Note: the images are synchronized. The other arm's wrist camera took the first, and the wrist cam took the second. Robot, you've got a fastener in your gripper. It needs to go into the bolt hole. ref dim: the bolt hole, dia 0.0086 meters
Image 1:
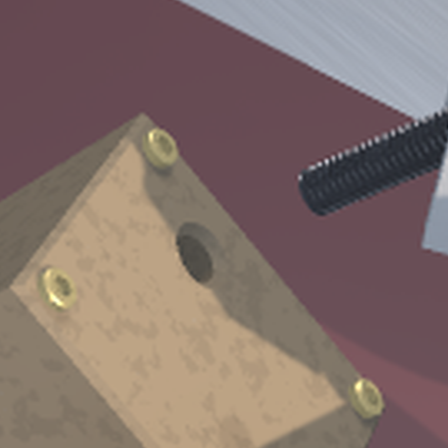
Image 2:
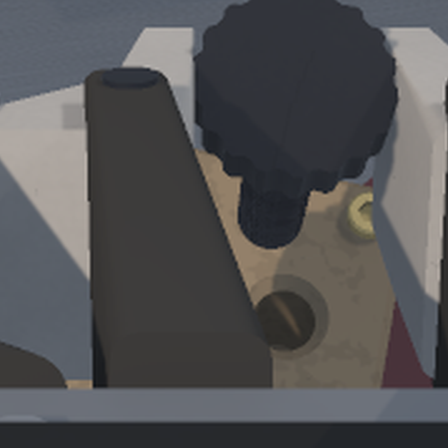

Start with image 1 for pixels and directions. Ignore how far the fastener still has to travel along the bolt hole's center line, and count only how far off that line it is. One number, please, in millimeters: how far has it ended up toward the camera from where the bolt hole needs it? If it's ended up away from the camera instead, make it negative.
+3.9 mm
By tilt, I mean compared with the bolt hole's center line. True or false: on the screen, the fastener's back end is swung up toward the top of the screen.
False
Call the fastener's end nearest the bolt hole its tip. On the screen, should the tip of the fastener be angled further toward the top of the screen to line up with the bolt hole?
No
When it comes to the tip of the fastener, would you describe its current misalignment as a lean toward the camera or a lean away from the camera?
Toward
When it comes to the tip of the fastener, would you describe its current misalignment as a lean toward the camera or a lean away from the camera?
Toward
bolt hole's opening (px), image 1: (202, 255)
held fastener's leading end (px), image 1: (312, 193)
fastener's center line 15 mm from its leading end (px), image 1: (398, 156)
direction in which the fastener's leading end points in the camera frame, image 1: [-0.66, 0.35, 0.66]
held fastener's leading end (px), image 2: (270, 218)
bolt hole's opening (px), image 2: (284, 316)
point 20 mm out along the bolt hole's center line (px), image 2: (294, 256)
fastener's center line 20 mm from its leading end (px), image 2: (281, 155)
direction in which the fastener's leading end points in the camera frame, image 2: [-0.01, 0.46, 0.89]
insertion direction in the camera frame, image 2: [0.00, 0.55, 0.84]
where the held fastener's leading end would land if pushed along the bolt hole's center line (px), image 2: (261, 299)
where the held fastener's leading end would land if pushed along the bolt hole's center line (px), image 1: (189, 259)
